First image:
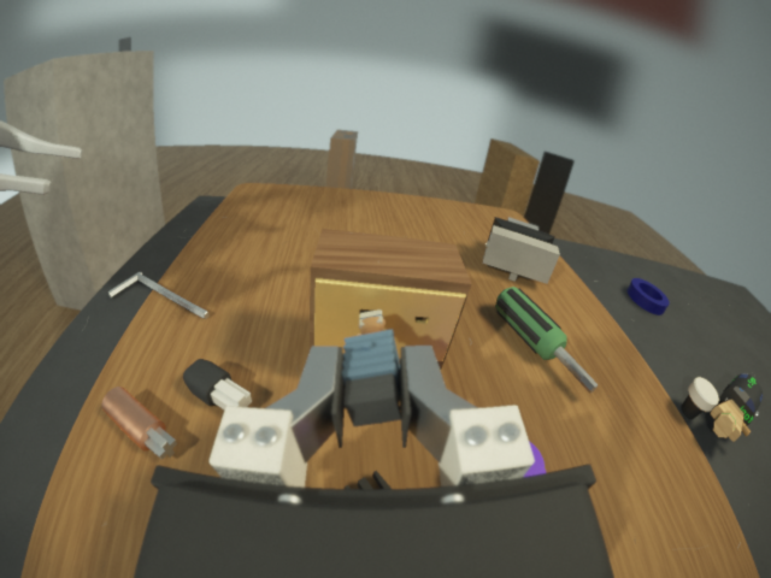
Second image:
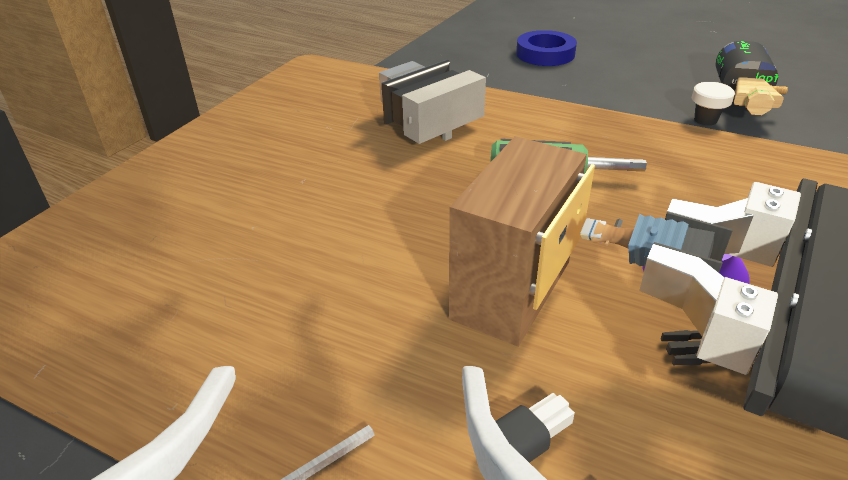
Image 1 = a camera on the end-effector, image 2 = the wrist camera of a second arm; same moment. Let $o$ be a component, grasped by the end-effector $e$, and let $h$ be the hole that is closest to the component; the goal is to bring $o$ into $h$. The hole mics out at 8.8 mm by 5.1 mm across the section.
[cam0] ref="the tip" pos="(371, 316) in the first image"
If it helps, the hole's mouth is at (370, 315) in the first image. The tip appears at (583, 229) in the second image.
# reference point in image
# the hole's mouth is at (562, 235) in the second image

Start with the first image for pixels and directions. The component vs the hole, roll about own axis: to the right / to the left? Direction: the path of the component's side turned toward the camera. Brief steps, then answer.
Across its tip, its midline runs from (361, 318) to (382, 314)
Matched to the hole, that would run from (360, 315) to (382, 317)
So it's rolled about 19° to the left
Final answer: left
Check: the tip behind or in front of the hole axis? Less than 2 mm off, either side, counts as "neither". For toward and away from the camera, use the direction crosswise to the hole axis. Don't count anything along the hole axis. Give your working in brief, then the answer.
The first image: tip at (371, 316), hole at (370, 315)
The second image: tip at (583, 229), hole at (562, 235)
Let g be the gap along the axis, d the offset away from the first image's camera, and s the offset to the right in the first image
s ≈ 0.7 mm
In the first image it looks 0.4 mm out along the axis: 0.64 g + 0.77 d = 0.4
In the second image it looks 7.4 mm out along the axis: 0.98 g + 0.14 d + 0.15 s = 7.4
Solving: g = 8.4 mm, d = -6.4 mm
Final answer: in front
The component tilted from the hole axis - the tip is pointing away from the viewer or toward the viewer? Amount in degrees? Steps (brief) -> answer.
Tip at (371, 316)
30 mm back along its center line: (372, 368)
If it were straight, that would be at (371, 376)
The difference has a component of 7.3 px toward the viewer
At about 2.07 px/mm, that's 7.3 / 2.07 = 3.5 mm
Its tail end leans asin(3.5 / 30) = 7° that way, so its tip points away from the viewer
Final answer: away, 7°
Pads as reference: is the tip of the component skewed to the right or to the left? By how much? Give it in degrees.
left, 1°
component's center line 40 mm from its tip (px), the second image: (686, 249)
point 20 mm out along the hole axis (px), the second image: (609, 249)
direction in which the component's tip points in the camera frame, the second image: [-0.86, -0.20, 0.47]
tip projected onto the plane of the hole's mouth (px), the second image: (564, 223)
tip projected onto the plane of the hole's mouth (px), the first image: (372, 303)
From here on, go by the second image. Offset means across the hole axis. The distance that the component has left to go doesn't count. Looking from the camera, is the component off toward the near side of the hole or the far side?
Near side
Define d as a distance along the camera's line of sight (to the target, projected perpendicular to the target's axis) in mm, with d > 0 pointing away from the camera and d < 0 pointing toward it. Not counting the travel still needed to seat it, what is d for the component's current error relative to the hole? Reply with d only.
-3.8
